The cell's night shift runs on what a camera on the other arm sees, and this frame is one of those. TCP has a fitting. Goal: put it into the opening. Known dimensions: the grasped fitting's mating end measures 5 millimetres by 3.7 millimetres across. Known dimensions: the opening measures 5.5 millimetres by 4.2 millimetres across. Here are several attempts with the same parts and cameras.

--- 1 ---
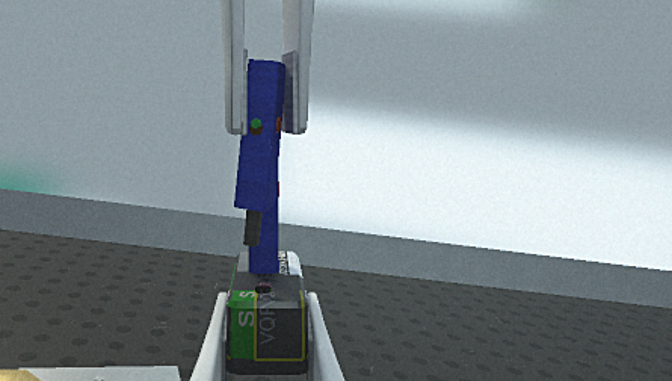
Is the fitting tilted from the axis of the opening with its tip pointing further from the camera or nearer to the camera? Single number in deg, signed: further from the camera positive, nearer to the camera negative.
0

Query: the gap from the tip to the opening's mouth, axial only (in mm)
11

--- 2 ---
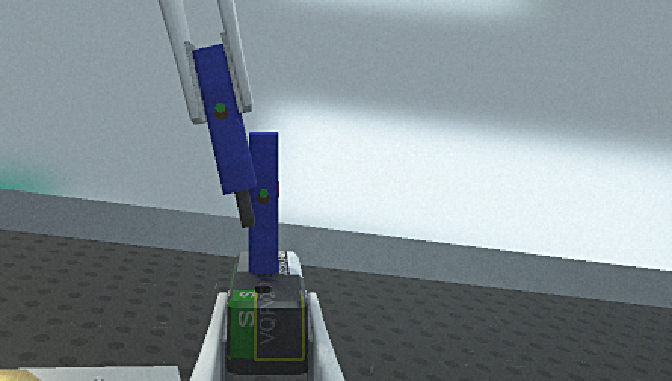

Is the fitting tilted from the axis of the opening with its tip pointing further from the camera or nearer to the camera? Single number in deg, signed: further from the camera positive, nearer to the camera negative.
-1

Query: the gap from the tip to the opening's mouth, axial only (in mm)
16

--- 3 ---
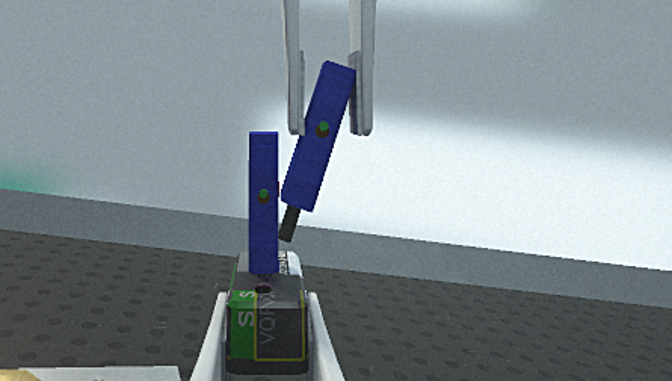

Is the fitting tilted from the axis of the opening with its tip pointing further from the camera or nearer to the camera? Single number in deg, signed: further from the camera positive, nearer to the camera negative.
1

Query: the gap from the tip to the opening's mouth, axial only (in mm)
12

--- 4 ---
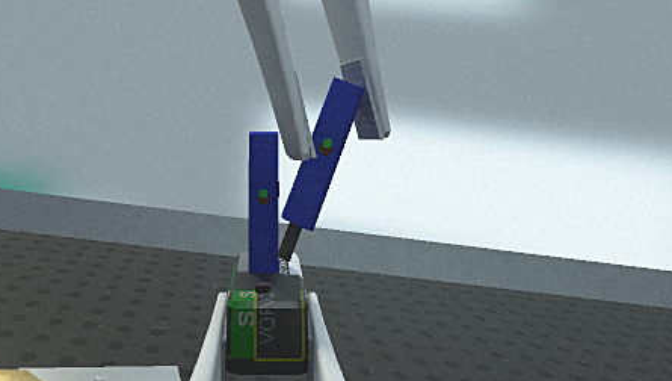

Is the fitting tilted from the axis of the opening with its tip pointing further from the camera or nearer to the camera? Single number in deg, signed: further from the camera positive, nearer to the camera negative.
0

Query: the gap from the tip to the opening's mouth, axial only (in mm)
8

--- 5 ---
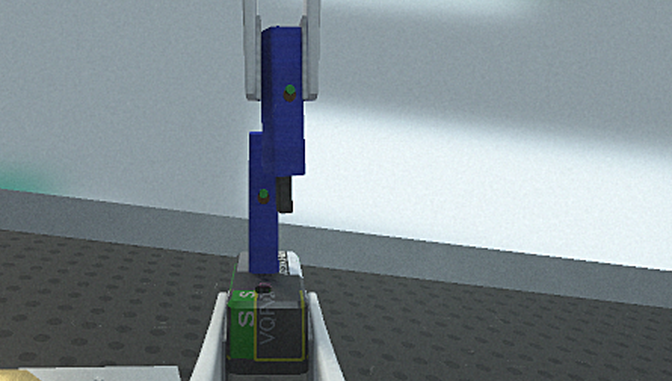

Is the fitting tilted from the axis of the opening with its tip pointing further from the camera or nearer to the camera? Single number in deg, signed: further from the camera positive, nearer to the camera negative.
0

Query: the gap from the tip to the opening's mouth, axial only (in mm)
20

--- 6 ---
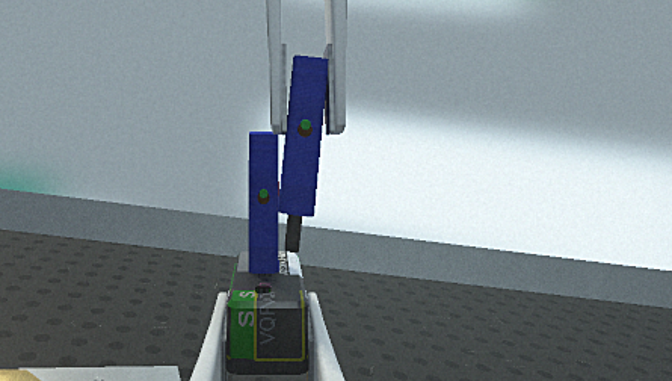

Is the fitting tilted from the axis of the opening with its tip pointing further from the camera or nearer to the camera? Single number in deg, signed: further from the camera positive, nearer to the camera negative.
2

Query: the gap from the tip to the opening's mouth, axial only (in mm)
11

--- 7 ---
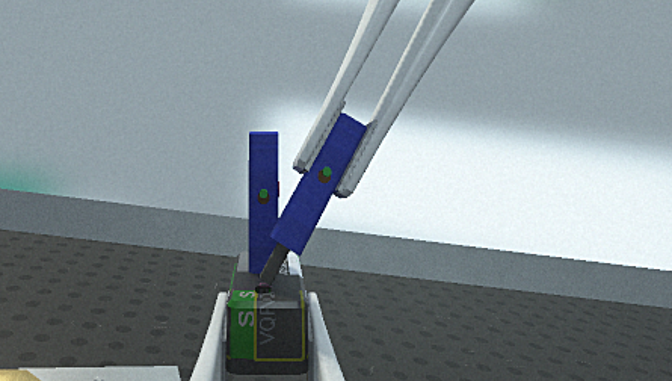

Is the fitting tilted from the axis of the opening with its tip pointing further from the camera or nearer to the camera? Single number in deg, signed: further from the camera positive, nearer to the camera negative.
-14

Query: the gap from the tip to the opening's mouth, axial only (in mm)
1
